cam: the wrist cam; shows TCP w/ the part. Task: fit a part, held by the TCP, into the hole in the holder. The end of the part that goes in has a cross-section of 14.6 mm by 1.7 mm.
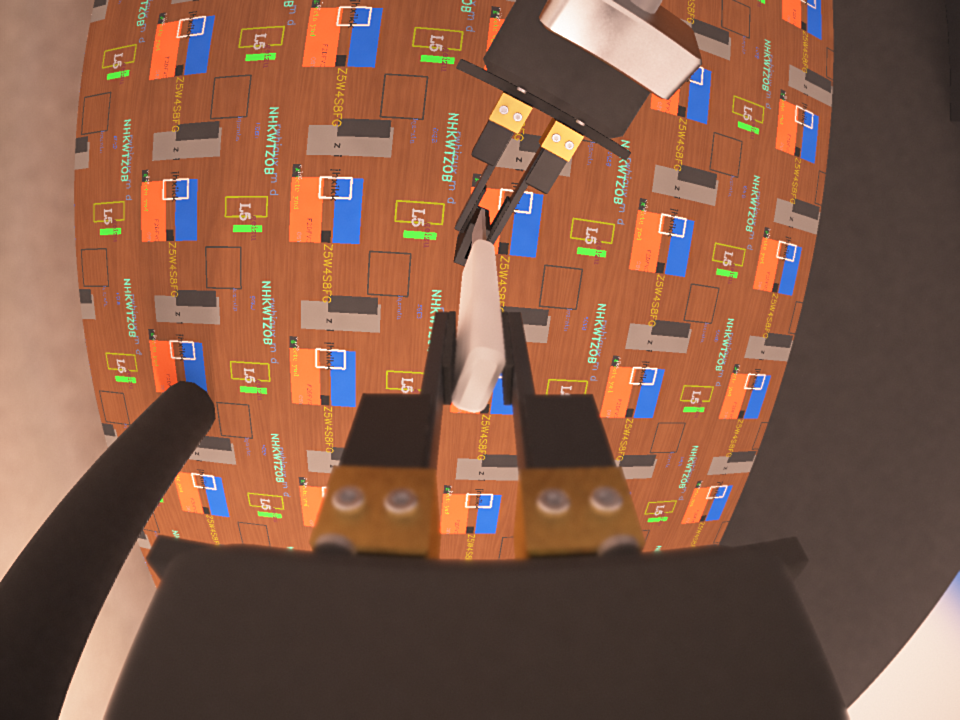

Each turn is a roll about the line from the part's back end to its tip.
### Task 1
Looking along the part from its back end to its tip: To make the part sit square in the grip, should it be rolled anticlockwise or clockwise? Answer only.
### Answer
anticlockwise

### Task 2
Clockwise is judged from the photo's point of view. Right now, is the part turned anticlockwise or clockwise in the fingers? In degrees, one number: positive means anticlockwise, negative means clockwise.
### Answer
-20

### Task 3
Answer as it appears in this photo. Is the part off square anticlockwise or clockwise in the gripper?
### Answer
clockwise
